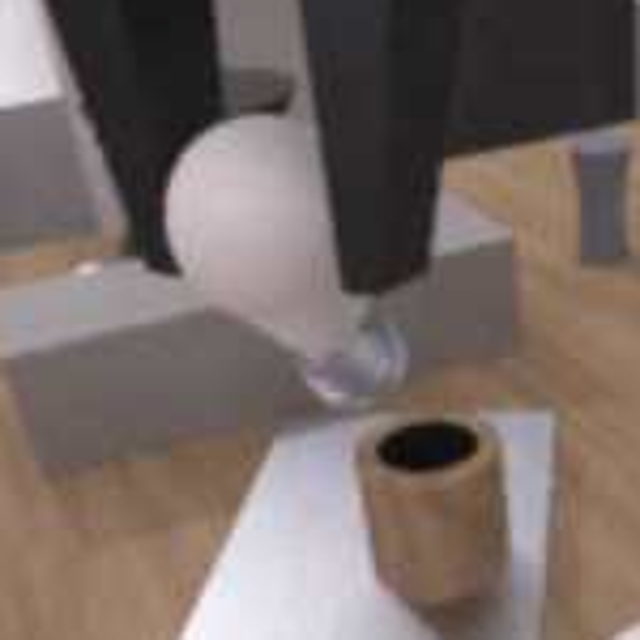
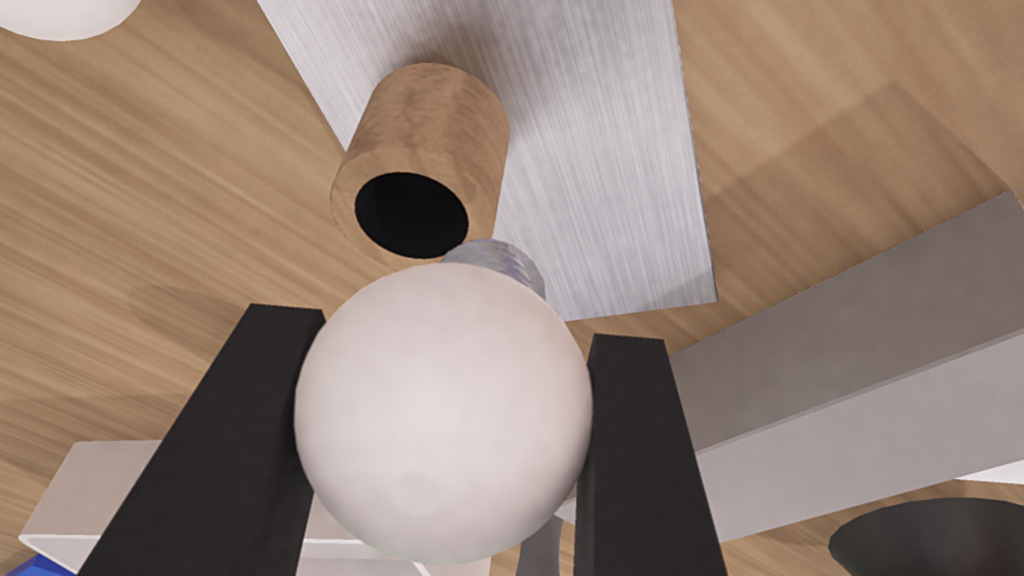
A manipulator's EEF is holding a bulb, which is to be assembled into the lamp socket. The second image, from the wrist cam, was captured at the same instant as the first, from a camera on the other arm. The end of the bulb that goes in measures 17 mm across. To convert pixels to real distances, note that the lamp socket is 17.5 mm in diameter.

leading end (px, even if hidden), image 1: [359, 368]
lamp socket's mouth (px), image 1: [427, 446]
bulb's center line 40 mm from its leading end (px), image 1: [252, 196]
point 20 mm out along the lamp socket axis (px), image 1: [413, 334]
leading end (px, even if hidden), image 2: [488, 293]
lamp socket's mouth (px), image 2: [411, 218]
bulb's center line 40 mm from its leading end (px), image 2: [436, 436]
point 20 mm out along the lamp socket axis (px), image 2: [381, 319]
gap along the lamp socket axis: 10.9 mm
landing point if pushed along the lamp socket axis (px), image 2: [497, 240]
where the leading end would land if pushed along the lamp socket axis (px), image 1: [368, 426]
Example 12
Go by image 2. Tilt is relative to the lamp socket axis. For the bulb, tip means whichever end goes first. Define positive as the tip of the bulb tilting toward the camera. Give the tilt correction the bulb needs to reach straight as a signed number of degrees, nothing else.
29
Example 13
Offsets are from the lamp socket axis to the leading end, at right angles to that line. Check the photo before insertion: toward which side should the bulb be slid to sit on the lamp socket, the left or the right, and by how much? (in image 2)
The left, 13.4 mm
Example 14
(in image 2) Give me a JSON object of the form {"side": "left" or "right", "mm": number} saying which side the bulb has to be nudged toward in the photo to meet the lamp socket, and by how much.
{"side": "left", "mm": 13.4}
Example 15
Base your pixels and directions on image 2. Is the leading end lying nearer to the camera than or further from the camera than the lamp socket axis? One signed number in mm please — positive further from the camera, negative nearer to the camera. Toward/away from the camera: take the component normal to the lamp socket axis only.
0.5
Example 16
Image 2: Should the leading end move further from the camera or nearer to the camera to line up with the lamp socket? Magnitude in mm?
nearer, 0.5 mm
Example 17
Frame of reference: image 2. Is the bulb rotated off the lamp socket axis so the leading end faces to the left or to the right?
right
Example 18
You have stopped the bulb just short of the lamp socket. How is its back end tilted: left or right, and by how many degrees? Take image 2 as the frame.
Left, 6°
